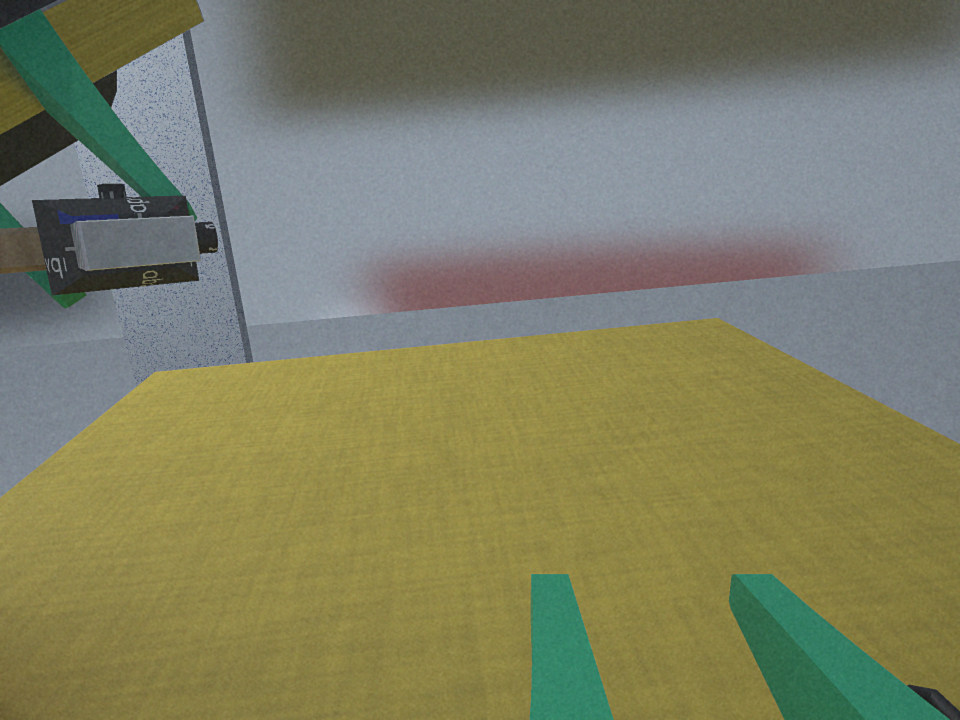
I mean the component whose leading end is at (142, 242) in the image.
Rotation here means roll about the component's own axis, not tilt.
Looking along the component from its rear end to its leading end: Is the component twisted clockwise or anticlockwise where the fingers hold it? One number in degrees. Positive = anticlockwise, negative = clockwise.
31
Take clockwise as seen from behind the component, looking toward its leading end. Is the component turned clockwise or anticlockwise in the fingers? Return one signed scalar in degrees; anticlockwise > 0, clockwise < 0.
31
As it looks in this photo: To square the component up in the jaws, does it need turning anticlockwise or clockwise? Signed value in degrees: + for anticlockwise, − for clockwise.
31
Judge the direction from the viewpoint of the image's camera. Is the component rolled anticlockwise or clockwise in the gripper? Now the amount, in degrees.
31° clockwise
